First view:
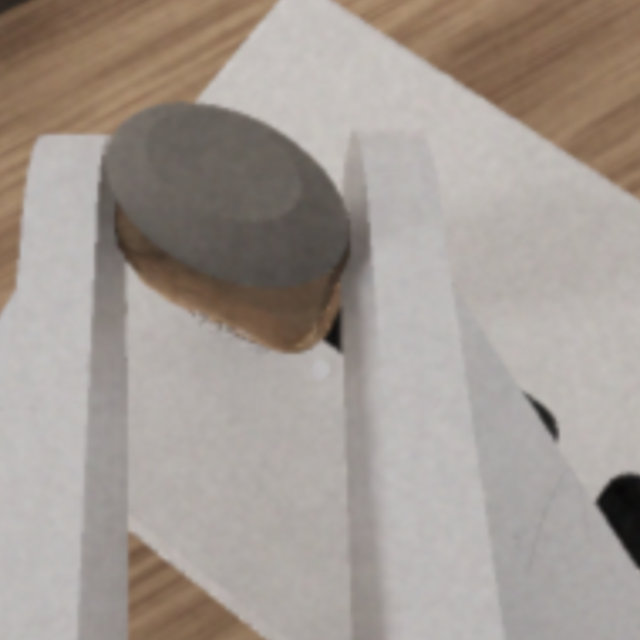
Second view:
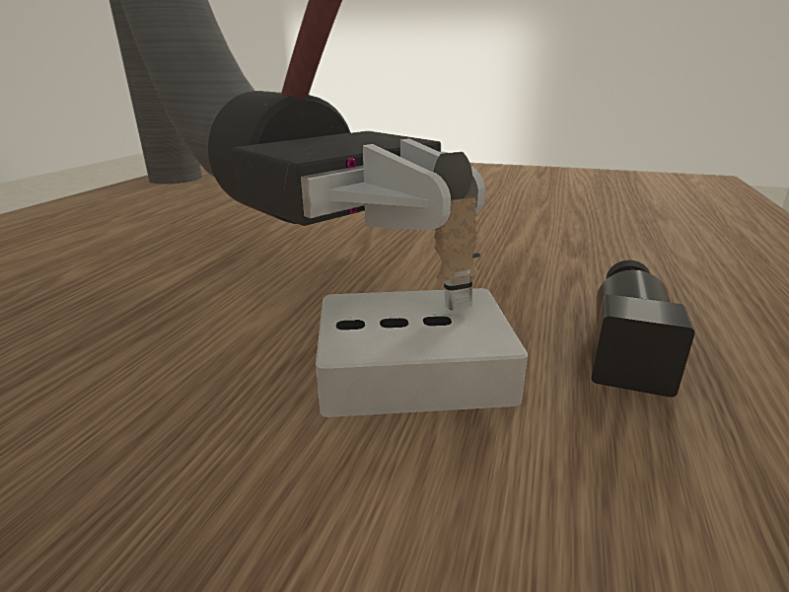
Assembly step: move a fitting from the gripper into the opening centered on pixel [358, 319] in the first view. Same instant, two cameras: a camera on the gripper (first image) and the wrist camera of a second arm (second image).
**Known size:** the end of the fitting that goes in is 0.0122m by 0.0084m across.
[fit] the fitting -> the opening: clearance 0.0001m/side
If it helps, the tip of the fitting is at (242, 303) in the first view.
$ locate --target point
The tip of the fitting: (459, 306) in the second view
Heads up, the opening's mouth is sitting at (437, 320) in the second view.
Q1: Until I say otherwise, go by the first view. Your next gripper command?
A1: Tilt the fitting's back end 8° toward the top of the picture, pivoting on its tip. Roll it 12° clockwise, as seen from its back end. Move the fitting 1.3 cm right and 0.1 cm toward the bottom of the picture. Then push it straight in.

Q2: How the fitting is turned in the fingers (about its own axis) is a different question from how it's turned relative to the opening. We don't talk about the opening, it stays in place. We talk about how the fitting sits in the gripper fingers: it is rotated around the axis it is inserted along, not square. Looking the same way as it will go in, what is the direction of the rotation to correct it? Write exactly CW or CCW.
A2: CCW

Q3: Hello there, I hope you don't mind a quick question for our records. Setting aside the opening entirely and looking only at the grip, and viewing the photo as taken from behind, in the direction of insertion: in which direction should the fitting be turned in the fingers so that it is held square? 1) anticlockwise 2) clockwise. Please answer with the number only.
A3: 1
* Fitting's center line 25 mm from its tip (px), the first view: (237, 270)
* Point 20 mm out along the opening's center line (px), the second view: (438, 278)
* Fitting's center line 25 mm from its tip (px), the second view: (456, 251)
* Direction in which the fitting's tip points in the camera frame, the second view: [0.09, 0.94, 0.32]
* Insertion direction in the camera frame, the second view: [0.01, 0.90, 0.43]
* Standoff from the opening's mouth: 0.3 cm
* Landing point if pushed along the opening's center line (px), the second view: (458, 312)
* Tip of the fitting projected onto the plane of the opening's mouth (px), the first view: (242, 311)

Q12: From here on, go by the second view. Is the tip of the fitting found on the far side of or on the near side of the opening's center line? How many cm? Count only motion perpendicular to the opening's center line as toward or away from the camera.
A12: Far side, 0.9 cm

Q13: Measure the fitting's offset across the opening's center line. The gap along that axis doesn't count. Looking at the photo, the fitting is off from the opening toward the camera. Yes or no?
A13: No
